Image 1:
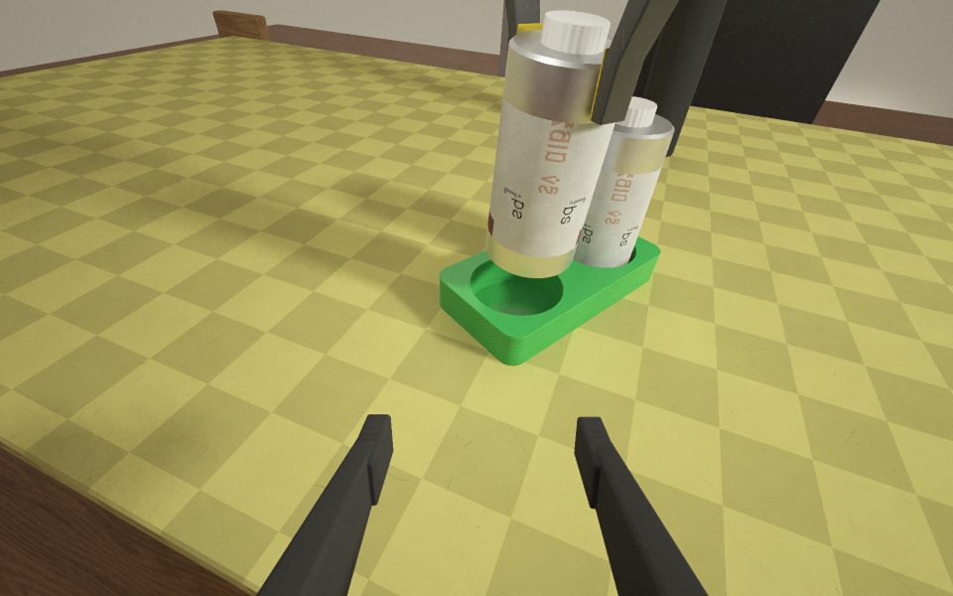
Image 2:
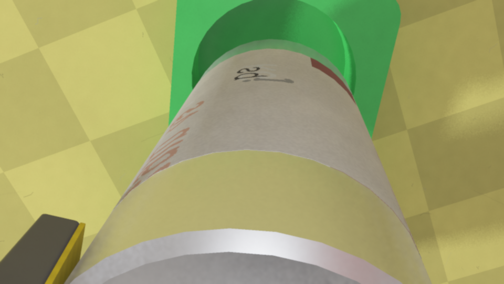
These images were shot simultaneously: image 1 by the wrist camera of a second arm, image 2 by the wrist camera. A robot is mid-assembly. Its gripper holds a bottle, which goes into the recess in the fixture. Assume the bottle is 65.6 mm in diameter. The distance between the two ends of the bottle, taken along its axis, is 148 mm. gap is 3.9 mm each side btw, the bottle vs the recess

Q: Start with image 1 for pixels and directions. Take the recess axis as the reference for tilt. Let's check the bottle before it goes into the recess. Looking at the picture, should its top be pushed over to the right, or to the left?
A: Left

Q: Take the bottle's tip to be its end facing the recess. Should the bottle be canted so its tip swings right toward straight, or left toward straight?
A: Right

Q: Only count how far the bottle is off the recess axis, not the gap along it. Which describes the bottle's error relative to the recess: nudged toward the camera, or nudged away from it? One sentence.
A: It's nudged away from the camera.

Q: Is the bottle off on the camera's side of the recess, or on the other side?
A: the other side

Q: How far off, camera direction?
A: 5.4 mm too far from the camera.

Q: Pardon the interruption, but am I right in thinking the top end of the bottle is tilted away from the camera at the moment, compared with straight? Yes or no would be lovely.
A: No

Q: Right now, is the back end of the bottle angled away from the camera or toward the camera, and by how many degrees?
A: Toward the camera, 3.7 degrees

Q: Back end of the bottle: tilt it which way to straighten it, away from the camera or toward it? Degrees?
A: Away from the camera, 3.7°

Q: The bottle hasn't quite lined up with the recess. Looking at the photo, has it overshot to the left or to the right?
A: It has overshot to the right.

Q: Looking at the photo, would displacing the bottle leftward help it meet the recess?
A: Yes
